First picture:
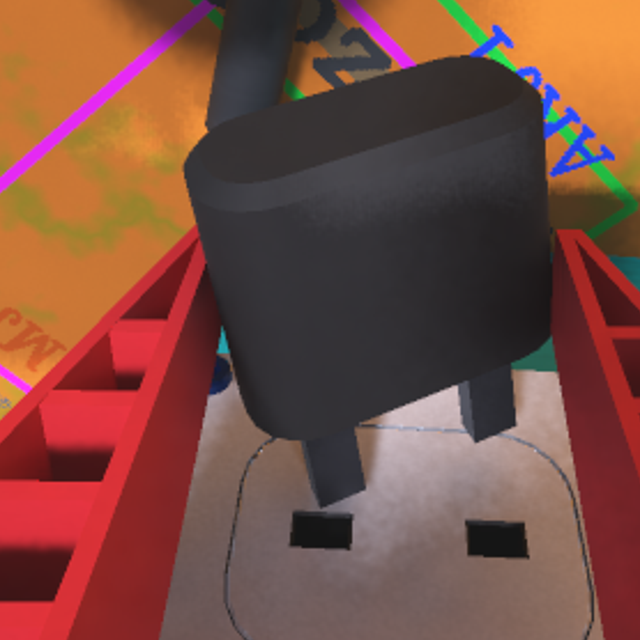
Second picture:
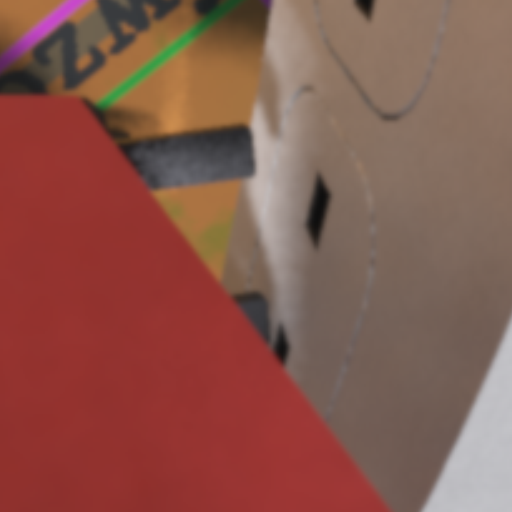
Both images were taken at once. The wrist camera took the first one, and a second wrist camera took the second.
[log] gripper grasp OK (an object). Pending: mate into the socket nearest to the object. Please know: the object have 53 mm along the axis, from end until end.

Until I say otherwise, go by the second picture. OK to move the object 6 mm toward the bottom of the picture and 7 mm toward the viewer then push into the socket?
Not yet. Tilt the object's tail end 9° toward the top of the picture and 7° toward the viewer, pivoting on its tip. Twist it 23° clockwise, as seen from its tail end. Then make that move, and slide it straight in.

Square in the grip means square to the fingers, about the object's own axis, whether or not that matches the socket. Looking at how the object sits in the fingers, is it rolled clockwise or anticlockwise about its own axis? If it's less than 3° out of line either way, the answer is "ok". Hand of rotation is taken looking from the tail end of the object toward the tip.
anticlockwise
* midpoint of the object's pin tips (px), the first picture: (416, 458)
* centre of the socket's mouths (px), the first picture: (409, 534)
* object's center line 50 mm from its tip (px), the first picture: (367, 134)
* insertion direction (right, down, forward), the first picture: [-0.07, 0.89, 0.46]
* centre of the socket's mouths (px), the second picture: (297, 287)
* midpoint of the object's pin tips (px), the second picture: (260, 235)
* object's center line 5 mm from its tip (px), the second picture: (221, 240)
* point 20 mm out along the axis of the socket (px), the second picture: (131, 287)
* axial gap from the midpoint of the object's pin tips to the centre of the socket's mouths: 3 mm
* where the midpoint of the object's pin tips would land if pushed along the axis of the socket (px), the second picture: (280, 235)
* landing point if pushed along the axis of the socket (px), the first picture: (414, 472)

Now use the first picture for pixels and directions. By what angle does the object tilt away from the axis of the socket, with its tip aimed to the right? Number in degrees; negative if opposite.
11

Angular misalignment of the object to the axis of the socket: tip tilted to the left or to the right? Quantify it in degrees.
right, 11°
